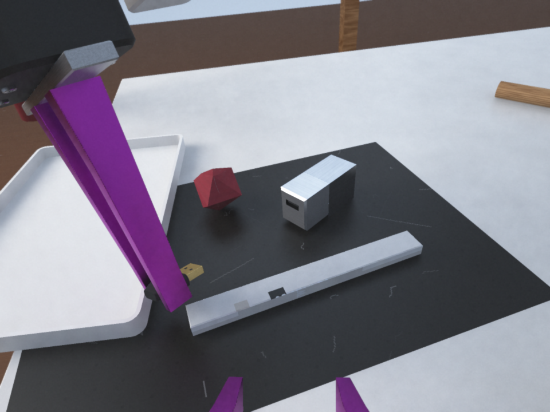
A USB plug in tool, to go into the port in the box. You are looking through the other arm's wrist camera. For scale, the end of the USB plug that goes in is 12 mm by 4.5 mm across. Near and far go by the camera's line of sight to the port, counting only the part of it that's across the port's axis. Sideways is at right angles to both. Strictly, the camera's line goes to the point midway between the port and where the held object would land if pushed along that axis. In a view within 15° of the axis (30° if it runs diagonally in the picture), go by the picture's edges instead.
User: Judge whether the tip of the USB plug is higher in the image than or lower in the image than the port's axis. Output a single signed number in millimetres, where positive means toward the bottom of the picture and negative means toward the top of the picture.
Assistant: -1.7
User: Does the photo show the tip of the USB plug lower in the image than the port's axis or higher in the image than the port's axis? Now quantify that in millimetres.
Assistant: 1.7 mm higher
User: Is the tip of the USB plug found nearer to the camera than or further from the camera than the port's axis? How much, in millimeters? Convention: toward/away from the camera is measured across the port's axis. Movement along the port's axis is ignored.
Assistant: 1.8 mm nearer
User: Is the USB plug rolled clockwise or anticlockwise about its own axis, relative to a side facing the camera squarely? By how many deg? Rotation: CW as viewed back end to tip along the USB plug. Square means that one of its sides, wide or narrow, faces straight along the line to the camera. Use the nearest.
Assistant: 24.3° clockwise
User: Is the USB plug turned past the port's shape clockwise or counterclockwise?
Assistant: counterclockwise
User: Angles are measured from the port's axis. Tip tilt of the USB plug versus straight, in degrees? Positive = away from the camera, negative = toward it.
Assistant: +10.3°
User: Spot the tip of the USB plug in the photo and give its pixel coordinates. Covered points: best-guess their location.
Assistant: (197, 267)
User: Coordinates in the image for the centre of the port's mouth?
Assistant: (292, 205)
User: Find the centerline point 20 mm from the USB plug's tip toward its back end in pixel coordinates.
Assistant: (168, 284)
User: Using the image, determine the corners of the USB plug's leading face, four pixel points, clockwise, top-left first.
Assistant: (190, 263), (202, 265), (204, 272), (192, 269)
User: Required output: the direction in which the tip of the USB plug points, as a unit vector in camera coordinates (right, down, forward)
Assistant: [0.64, -0.35, 0.69]
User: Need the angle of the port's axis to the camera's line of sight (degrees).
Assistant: 55.2
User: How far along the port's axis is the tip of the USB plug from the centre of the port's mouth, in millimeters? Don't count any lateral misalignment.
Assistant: 82.5 mm
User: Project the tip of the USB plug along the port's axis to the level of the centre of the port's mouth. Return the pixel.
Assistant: (292, 202)
